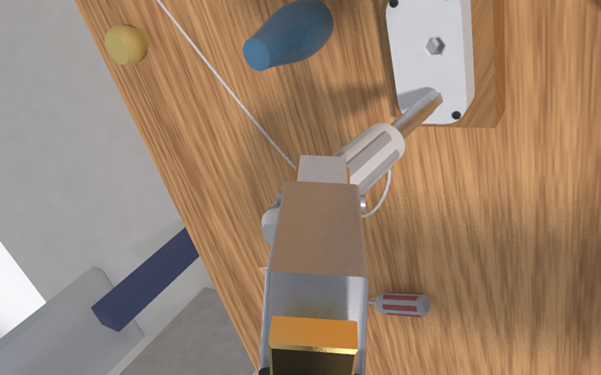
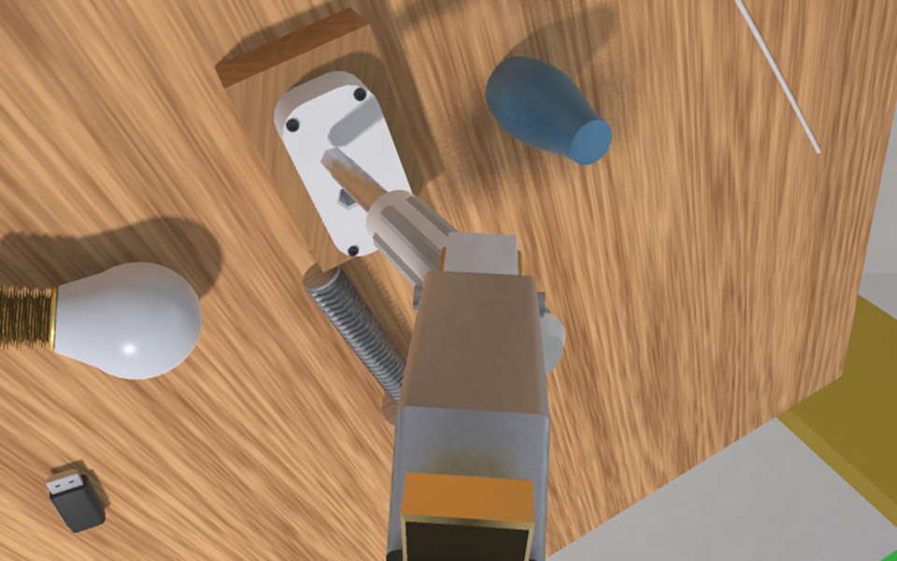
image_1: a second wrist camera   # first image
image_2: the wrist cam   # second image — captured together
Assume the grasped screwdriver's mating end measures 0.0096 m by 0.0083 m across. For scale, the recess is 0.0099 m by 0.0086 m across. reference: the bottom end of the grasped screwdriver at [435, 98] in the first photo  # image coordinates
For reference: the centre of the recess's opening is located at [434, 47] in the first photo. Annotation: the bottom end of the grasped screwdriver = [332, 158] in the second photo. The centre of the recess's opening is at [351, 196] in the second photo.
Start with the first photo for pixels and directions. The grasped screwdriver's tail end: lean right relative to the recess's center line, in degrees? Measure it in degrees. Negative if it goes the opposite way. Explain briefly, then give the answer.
Tip at [435, 98]
50 mm back along its center line: [385, 142]
If it were straight, that would be at [398, 144]
The difference has a component of 13.2 px left
At about 2.21 px/mm, that's 13.2 / 2.21 = 6.0 mm
Its tail end leans asin(6.0 / 50) = 7° that way, so its tip points right
Final answer: -7

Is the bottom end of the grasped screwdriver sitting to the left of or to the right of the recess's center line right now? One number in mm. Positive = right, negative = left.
8.0

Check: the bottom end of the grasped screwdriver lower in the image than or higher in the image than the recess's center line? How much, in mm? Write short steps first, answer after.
Tip at [435, 98], recess at [434, 47]
Gap along the axis ≈ 9.5 mm
Pushed straight in, it lands at [440, 91]
Its miss has a component of 41.5 px toward the bottom of the picture
Scale that way ≈ 1.86 px/mm
Offset = 41.5 / 1.86 = 22.3 mm
Final answer: Lower, 22.3 mm

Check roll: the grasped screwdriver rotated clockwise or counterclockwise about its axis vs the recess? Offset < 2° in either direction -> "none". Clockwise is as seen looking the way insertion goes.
Clockwise

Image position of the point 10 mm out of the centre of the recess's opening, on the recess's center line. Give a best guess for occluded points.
[427, 53]

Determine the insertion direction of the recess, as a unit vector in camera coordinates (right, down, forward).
[0.53, -0.54, 0.66]

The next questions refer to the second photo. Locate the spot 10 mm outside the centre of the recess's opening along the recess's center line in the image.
[358, 208]

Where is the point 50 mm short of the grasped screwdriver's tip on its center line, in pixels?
[393, 218]

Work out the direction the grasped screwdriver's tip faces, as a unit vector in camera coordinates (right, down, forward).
[-0.51, -0.50, 0.71]

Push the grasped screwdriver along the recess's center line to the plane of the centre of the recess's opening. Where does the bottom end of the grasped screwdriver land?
[325, 148]
